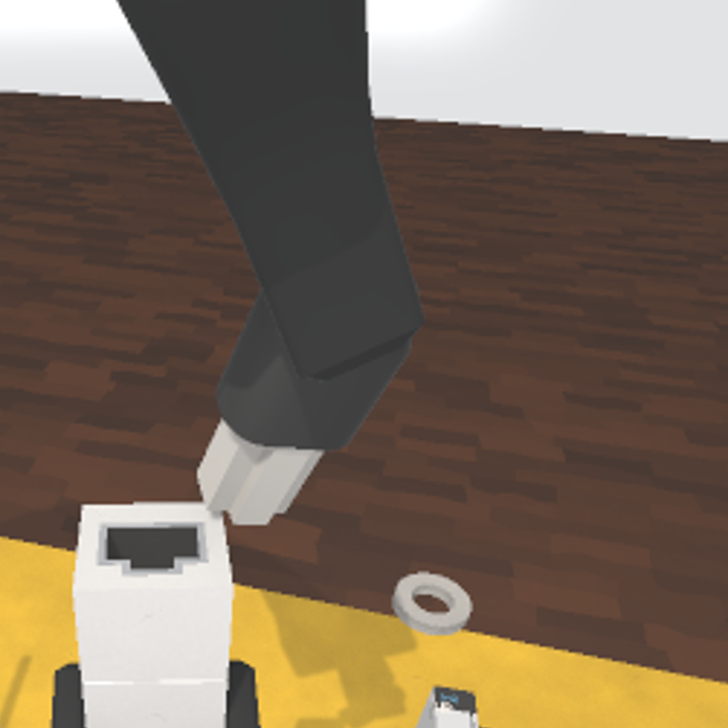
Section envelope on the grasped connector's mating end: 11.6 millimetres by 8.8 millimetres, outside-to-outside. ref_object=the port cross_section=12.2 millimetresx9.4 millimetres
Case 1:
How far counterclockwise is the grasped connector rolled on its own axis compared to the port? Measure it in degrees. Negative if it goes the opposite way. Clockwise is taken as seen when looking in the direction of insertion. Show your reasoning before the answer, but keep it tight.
Across its tip, its midline runs from (200, 492) to (277, 496)
Matched to the port, that would run from (199, 486) to (278, 502)
So it's rolled about 11° counterclockwise
Answer: 11
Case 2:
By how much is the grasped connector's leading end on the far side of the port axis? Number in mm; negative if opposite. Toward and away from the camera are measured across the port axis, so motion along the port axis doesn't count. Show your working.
Tip at (239, 494), port at (152, 542)
Gap along the axis ≈ 2.3 mm
Pushed straight in, it lands at (238, 508)
Its miss has a component of 36.2 px away from the camera
Scale that way ≈ 4.16 px/mm
Offset = 36.2 / 4.16 = 8.7 mm
Answer: 8.7
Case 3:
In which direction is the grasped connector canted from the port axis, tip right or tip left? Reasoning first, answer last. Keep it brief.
Tip at (239, 494)
20 mm back along its center line: (299, 385)
If it were straight, that would be at (248, 357)
The difference has a component of 49.3 px right
At about 8.35 px/mm, that's 49.3 / 8.35 = 5.9 mm
Its rear end leans asin(5.9 / 20) = 17° that way, so its tip points left
Answer: left
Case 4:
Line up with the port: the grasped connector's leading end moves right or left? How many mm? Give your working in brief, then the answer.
Tip at (239, 494), port at (152, 542)
Gap along the axis ≈ 2.3 mm
Pushed straight in, it lands at (238, 508)
Its miss has a component of 85.6 px right
Scale that way ≈ 7.34 px/mm
Offset = 85.6 / 7.34 = 11.7 mm
Answer: 11.7 mm left
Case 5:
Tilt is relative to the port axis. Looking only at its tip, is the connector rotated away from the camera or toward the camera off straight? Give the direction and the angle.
Away from the camera, 15°
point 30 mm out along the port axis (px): (148, 319)
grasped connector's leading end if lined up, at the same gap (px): (151, 528)
